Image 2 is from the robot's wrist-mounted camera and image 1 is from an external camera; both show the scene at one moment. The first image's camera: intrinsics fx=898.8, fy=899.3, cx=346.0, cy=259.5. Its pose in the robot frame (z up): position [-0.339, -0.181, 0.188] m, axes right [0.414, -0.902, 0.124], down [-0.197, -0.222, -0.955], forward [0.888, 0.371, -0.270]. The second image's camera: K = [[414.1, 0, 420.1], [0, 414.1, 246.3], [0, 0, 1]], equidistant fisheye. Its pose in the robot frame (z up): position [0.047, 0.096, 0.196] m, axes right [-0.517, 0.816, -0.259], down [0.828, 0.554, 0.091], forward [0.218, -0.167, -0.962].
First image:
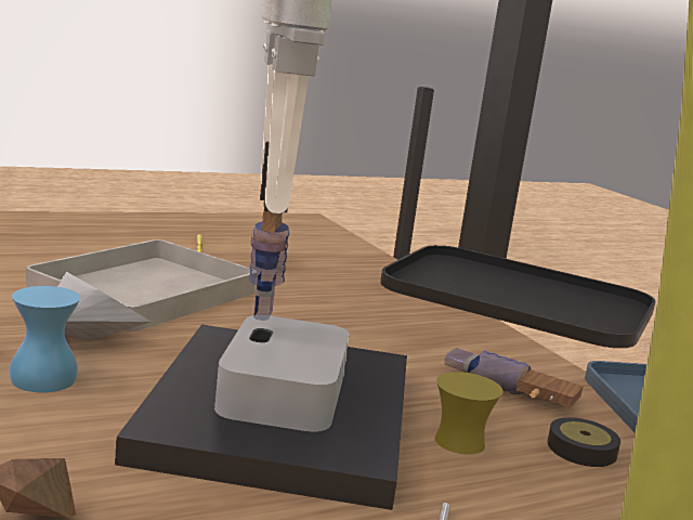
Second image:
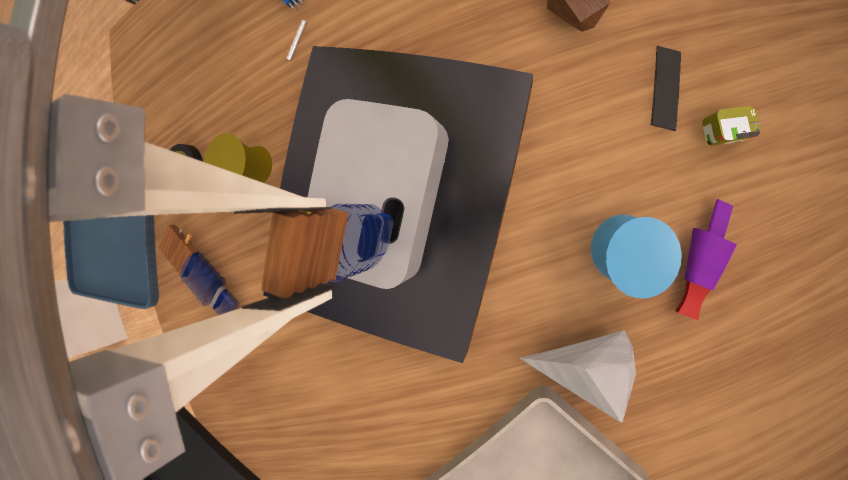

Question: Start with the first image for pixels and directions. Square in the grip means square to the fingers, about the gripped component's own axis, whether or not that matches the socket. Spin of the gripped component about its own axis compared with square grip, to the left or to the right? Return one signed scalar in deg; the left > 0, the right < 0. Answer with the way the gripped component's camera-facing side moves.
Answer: +16
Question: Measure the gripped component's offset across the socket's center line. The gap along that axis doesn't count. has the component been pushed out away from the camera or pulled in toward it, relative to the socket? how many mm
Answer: pushed out away from the camera, 6.2 mm
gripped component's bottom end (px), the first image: (263, 314)
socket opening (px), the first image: (261, 335)
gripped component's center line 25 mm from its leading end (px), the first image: (267, 273)
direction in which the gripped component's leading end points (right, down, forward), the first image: [-0.12, 0.96, 0.27]
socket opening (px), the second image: (390, 220)
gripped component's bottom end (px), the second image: (382, 234)
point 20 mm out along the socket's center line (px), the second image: (375, 222)
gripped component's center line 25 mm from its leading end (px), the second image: (362, 238)
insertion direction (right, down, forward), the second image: [0.26, -0.09, 0.96]
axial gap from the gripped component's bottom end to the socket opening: 10.2 mm
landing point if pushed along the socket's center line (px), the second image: (389, 233)
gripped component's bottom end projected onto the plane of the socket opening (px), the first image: (261, 331)
